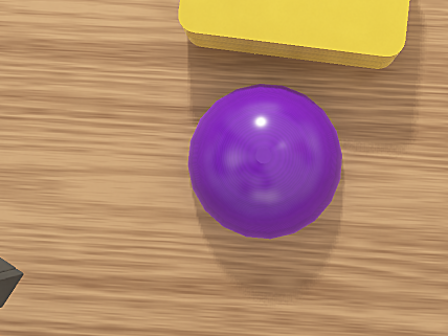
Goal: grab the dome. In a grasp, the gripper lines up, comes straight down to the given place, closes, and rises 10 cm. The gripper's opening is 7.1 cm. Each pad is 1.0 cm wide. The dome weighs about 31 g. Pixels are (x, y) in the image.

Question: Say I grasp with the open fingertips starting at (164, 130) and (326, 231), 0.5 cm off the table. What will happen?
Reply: It's held firmly, and lifts cleanly.
